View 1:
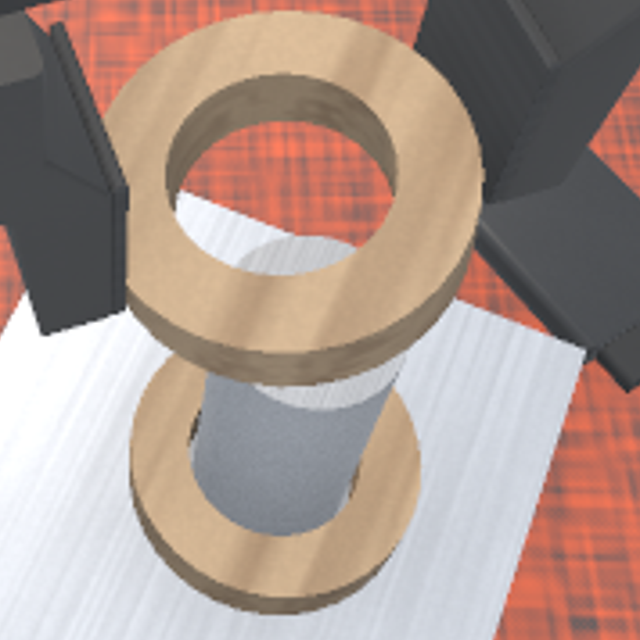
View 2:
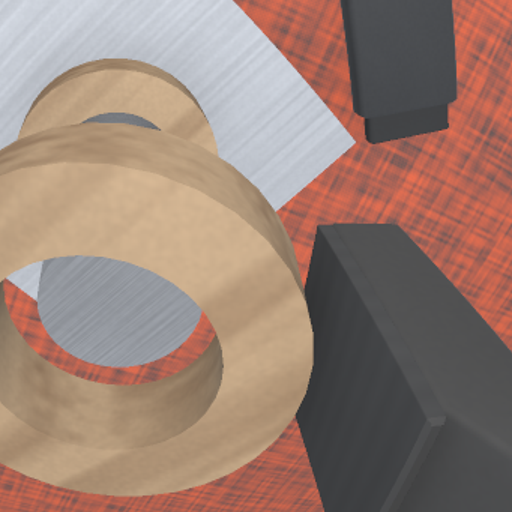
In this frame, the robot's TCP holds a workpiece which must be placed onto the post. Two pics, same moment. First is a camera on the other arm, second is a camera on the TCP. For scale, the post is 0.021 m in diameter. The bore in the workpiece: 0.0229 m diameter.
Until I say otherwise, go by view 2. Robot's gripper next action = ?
Tilt the workpiece's rear end 9° to the right, pivoting on its leading end. Move the workpiece 1.1 mm to the right and 8.1 mm further from the camera. Then slide it straight on.
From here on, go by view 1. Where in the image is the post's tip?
(312, 319)
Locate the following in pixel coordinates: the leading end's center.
(283, 214)
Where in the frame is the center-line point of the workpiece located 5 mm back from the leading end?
(281, 192)
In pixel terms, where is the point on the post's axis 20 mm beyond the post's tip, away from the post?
(337, 233)
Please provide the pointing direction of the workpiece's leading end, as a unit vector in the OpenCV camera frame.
[0.20, 0.49, 0.85]
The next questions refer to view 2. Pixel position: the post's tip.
(120, 304)
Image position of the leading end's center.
(110, 303)
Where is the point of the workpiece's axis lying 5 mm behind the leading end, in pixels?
(103, 332)
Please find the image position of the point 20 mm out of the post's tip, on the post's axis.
(123, 421)
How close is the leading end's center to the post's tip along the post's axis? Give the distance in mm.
10.8 mm
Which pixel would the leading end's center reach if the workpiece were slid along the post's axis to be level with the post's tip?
(110, 249)
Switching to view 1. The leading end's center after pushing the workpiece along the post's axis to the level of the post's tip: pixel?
(273, 260)
